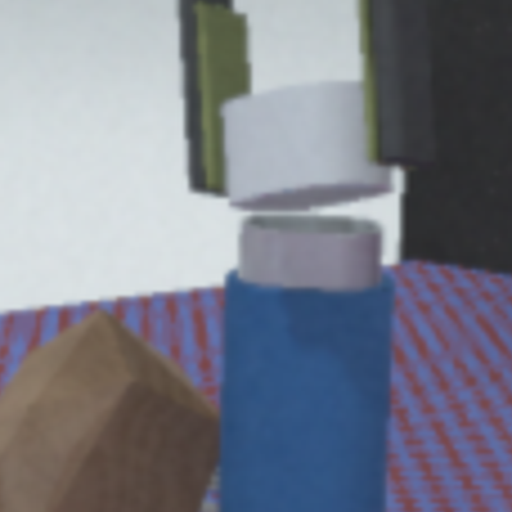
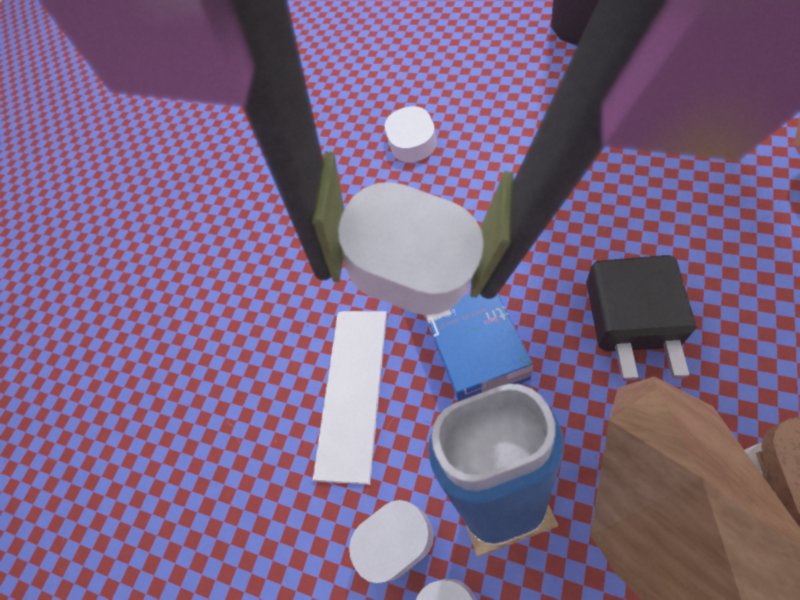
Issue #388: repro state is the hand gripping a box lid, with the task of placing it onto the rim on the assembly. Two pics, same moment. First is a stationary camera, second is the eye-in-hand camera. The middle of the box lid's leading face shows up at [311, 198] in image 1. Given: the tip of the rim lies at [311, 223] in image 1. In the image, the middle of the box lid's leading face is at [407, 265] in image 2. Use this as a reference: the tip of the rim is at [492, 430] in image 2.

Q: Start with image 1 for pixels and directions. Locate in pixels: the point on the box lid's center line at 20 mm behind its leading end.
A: [304, 99]

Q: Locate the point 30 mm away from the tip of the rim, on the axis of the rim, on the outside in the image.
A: [316, 85]

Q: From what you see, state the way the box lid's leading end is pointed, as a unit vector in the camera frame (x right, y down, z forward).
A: [0.07, 0.99, -0.12]

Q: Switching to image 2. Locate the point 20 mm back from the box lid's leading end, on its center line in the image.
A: [410, 236]

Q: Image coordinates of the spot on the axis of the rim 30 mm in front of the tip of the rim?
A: [485, 386]

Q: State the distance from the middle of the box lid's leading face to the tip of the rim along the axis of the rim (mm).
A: 15 mm

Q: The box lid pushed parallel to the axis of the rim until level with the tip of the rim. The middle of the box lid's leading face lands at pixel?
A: [416, 293]

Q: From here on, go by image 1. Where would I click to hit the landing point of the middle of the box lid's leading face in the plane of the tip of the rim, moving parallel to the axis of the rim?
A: [308, 271]

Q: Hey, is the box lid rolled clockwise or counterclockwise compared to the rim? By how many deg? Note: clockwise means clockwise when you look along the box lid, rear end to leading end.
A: Clockwise, 40 degrees

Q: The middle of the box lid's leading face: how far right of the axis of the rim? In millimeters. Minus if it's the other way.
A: 0

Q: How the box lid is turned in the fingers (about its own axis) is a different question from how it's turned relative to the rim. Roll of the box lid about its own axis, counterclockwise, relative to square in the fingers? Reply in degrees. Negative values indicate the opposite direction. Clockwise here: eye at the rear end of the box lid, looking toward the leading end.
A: -15

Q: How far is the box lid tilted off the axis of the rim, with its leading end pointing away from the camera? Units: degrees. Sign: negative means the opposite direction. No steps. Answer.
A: -19

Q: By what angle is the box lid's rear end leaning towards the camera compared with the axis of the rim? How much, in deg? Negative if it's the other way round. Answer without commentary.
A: -19

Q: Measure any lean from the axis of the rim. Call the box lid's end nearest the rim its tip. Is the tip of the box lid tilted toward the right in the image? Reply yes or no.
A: yes

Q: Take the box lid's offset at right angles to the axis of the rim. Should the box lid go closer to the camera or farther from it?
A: Farther

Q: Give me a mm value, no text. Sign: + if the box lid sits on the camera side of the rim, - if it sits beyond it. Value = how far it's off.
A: 48
